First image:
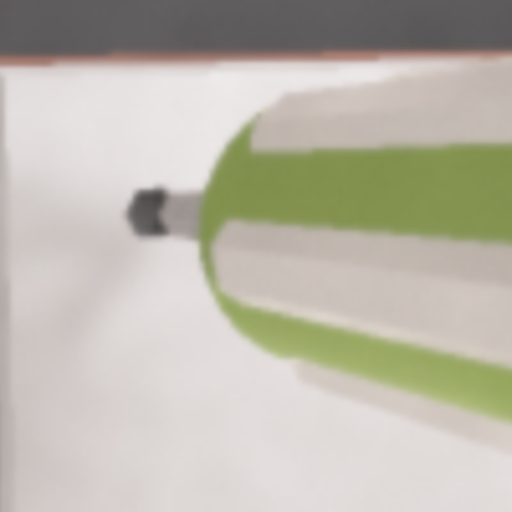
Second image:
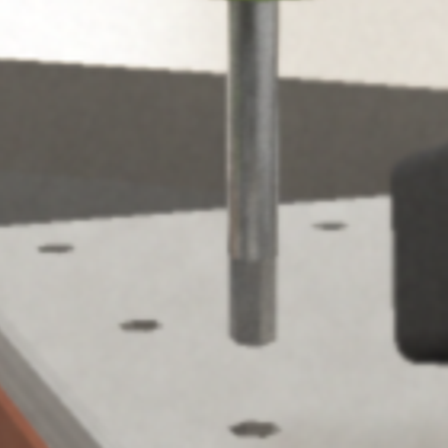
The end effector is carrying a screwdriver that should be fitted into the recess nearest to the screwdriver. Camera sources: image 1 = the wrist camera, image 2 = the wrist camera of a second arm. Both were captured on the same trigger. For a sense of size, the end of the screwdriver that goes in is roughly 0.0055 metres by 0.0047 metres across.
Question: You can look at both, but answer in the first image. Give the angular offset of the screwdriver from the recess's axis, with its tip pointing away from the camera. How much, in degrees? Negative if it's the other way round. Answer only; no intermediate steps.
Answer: 2

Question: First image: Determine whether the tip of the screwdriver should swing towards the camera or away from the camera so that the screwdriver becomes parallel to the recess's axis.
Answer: towards

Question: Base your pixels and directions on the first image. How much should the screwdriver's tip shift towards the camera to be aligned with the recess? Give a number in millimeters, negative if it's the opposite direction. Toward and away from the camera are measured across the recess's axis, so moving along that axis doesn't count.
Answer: 0.0

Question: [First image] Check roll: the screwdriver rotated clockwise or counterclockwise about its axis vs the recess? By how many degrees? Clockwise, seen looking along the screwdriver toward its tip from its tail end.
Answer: 1 deg counterclockwise
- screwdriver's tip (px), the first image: [183, 213]
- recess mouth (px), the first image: [152, 213]
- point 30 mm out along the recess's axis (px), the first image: [252, 218]
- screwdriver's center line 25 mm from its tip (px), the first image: [264, 220]
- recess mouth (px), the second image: [255, 429]
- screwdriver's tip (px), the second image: [252, 340]
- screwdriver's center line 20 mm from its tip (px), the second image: [252, 162]
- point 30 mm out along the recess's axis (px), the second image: [251, 164]
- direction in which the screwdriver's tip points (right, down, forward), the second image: [-0.03, 0.91, 0.41]
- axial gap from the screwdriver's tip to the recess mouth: 10.4 mm
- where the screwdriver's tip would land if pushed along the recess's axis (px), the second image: [254, 429]
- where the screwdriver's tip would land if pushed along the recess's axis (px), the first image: [152, 211]
